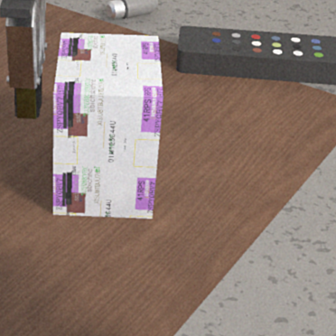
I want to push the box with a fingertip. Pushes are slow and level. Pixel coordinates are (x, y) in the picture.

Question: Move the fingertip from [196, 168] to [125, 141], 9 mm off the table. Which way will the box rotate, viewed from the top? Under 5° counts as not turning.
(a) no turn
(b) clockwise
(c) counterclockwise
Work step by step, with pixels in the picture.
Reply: In the picture, it goes mostly left.
The center of mass is at [106, 124]. Projected to the push's height, it's at [104, 169].
The push's line passes above the center of mass.
Pushing left, above the center of mass, turns it counterclockwise.
Answer: c
